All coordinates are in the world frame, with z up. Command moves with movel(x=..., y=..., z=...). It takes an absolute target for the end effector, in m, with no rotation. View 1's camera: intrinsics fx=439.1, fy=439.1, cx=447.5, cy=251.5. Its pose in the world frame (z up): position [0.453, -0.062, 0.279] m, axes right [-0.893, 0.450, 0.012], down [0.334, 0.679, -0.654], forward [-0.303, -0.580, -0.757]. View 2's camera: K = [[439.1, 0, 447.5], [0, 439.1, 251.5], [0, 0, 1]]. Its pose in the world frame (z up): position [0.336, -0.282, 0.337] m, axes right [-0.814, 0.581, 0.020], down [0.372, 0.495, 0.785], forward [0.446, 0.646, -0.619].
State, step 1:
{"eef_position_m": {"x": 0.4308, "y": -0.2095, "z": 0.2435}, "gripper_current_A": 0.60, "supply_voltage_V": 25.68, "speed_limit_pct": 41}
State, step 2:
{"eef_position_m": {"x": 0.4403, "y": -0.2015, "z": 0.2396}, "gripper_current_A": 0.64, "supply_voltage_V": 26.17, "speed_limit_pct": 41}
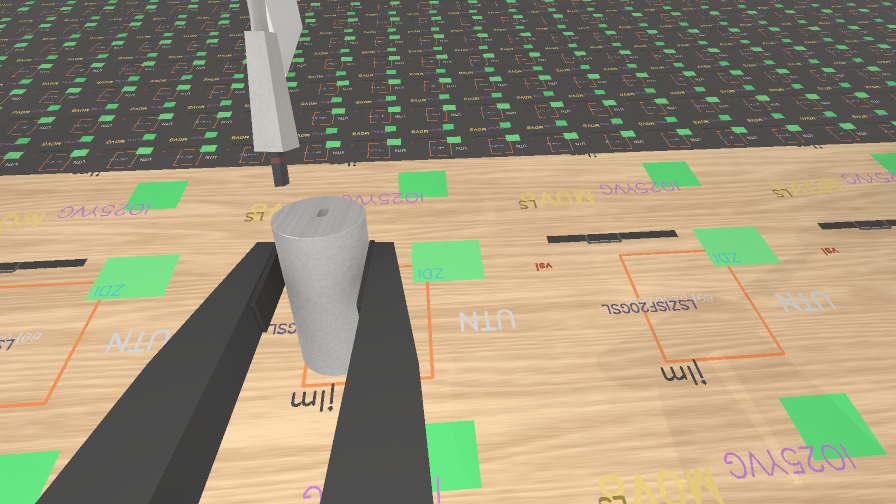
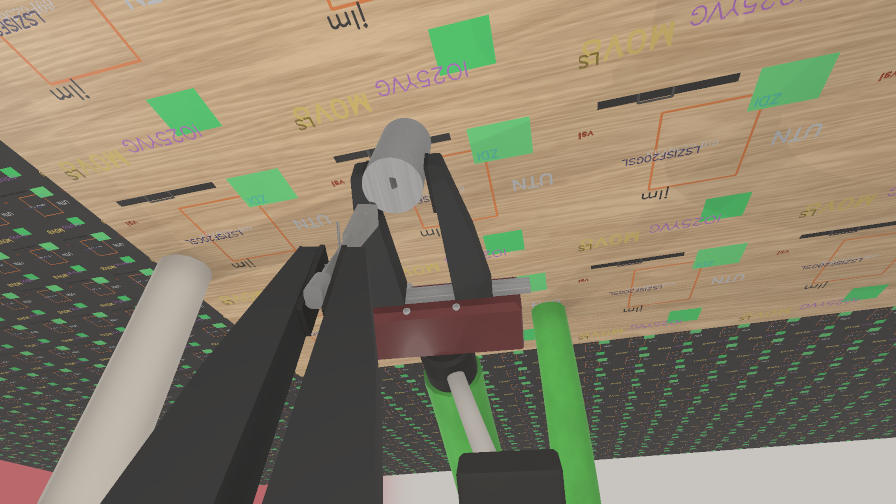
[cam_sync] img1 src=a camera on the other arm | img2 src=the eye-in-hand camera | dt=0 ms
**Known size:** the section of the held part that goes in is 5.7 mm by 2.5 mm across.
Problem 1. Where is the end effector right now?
{"x": 0.4403, "y": -0.2015, "z": 0.2396}
